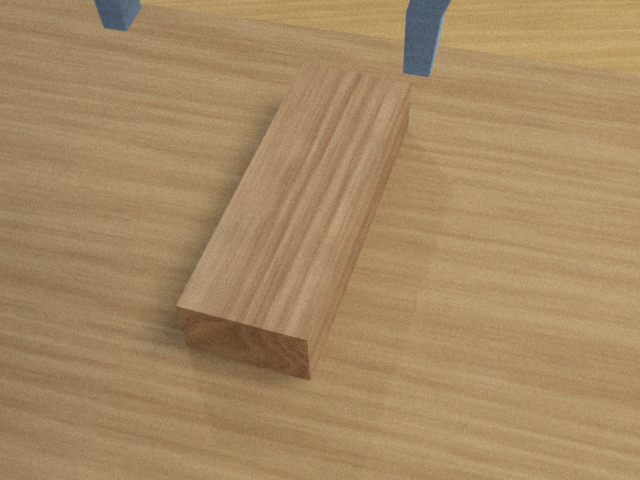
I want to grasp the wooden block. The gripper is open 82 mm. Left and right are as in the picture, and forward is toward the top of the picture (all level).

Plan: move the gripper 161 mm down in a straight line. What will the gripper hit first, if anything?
The wooden block
